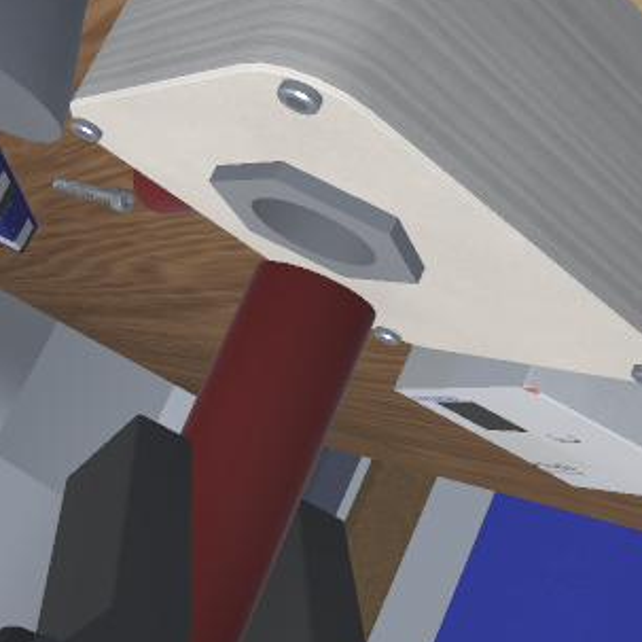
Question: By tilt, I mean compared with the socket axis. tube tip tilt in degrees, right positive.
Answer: -2
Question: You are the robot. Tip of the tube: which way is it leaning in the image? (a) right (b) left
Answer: b
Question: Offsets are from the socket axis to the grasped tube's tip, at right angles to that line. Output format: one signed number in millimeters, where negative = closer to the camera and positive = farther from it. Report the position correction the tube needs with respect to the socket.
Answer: -4.7
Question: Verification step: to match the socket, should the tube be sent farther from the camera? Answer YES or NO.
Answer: NO
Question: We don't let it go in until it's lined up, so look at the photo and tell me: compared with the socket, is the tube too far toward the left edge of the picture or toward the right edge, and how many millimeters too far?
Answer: Toward the right edge, 4.0 mm
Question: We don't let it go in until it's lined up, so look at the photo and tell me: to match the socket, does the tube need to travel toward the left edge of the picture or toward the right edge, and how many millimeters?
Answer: Toward the left edge, 4.0 mm
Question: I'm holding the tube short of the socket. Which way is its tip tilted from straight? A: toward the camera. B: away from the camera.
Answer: B
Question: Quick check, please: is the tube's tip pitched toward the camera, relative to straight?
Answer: No
